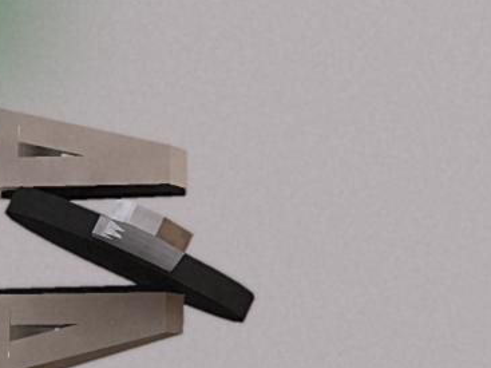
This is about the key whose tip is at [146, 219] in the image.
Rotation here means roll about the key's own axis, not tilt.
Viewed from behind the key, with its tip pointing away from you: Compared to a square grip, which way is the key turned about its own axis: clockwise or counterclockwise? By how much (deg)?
Counterclockwise, 24.2°

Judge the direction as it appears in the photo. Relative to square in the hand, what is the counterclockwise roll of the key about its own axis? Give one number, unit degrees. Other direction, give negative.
-24.2

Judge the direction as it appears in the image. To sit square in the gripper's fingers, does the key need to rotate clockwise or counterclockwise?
Counterclockwise

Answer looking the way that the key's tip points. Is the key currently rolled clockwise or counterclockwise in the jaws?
Counterclockwise
